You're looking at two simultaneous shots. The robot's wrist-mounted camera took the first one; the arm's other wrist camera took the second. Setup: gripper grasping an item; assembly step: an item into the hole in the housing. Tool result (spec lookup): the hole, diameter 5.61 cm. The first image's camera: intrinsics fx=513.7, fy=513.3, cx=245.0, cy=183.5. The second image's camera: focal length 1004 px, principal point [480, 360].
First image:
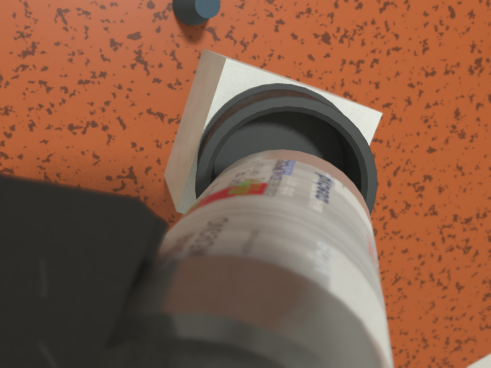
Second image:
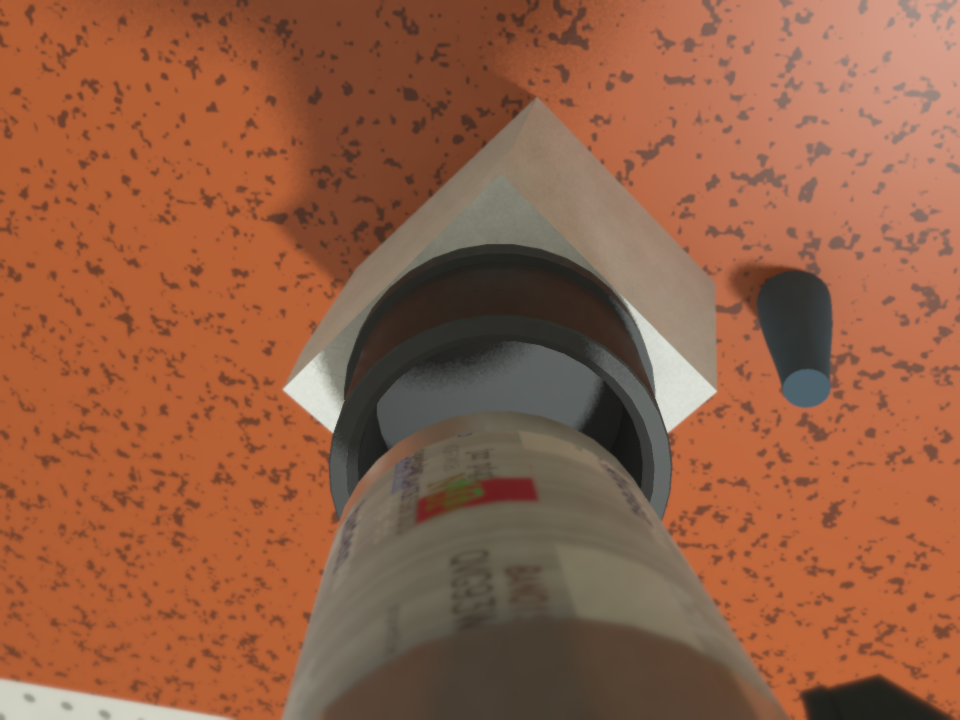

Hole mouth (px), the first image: [286, 188]
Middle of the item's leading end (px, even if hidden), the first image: [283, 232]
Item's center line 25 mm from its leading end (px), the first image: [272, 269]
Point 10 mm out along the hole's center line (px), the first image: [289, 195]
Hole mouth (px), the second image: [499, 478]
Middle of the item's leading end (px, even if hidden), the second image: [495, 566]
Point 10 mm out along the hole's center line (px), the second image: [500, 504]
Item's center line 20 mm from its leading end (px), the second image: [504, 622]
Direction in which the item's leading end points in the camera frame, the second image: [-0.04, -0.18, 0.98]
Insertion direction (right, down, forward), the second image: [0.01, -0.36, 0.93]
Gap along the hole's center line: 39.2 mm
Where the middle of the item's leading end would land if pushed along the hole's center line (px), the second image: [495, 453]
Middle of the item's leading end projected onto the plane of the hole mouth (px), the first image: [274, 196]

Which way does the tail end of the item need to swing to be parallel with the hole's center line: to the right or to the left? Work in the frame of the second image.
Left

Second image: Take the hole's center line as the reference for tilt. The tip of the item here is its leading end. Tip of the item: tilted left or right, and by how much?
Left by 3.3°

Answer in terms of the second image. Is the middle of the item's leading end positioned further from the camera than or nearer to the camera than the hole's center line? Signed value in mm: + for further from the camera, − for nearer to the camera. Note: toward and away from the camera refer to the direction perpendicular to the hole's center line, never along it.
-5.4

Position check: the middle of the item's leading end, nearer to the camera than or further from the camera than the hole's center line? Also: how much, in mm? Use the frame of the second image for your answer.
5.4 mm nearer

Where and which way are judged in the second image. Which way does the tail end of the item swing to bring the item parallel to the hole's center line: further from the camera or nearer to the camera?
Further

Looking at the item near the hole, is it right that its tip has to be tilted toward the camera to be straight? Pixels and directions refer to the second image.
Yes
